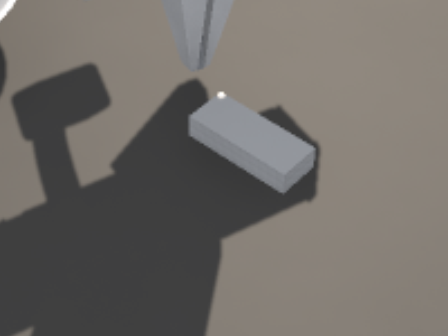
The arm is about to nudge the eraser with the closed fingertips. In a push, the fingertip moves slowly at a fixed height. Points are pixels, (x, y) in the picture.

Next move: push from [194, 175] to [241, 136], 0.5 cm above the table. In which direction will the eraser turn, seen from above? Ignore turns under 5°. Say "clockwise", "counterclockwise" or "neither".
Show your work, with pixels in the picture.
In the picture, it goes mostly right.
The center of mass is at [251, 141].
The push's line passes above the center of mass.
Pushing right, above the center of mass, turns it clockwise.
Answer: clockwise
